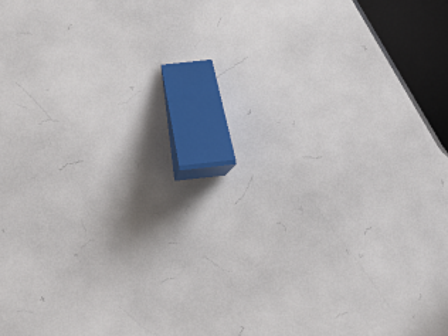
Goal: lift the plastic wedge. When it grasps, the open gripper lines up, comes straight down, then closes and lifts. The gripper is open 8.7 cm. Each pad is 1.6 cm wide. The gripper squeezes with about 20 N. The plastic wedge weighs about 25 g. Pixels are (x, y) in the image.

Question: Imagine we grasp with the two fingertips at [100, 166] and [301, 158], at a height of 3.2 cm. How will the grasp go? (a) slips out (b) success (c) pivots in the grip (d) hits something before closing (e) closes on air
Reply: b
